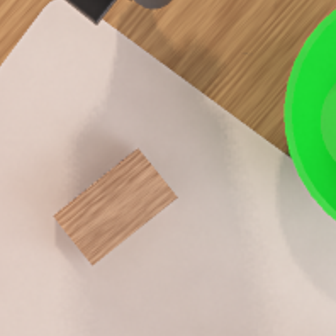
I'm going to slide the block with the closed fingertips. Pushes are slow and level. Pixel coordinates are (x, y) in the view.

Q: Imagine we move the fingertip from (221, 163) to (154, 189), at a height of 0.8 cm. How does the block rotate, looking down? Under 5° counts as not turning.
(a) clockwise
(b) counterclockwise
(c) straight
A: c
